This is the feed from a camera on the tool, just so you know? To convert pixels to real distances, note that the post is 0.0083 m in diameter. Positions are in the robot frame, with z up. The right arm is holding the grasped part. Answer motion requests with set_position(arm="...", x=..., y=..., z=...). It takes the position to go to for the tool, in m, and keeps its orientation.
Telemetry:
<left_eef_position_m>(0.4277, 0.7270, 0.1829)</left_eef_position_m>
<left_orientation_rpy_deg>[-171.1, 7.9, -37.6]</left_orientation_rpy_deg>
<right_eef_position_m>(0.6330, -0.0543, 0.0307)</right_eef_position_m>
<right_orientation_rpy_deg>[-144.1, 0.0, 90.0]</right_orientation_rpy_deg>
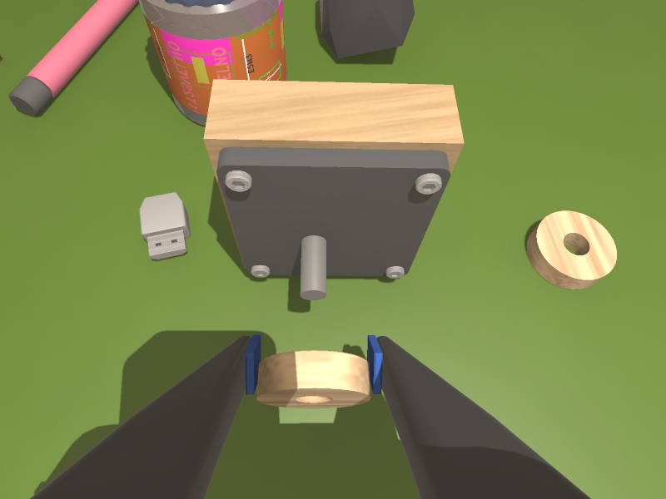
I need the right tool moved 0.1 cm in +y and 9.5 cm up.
set_position(arm="right", x=0.6330, y=-0.0533, z=0.1257)
